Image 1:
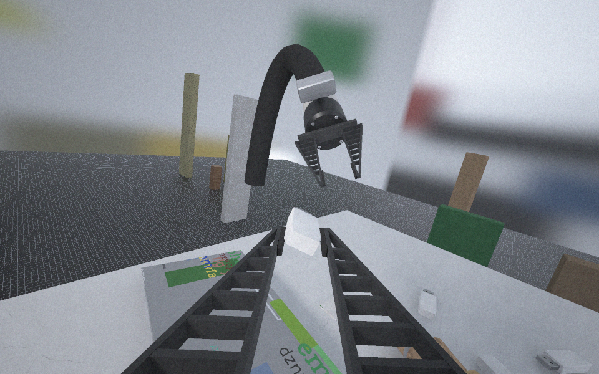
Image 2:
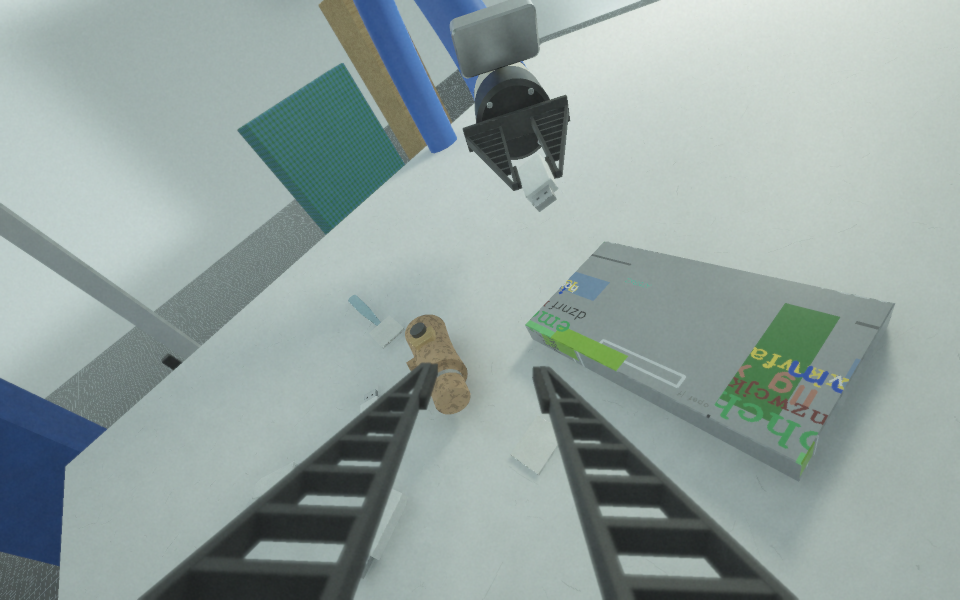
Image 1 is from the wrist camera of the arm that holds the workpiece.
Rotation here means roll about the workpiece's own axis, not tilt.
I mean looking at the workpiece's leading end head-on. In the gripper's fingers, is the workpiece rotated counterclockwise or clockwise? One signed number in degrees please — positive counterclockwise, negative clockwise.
25
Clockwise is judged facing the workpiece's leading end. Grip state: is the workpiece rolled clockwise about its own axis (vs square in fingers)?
No
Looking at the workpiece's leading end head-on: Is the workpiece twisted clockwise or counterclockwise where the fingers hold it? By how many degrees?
25° counterclockwise
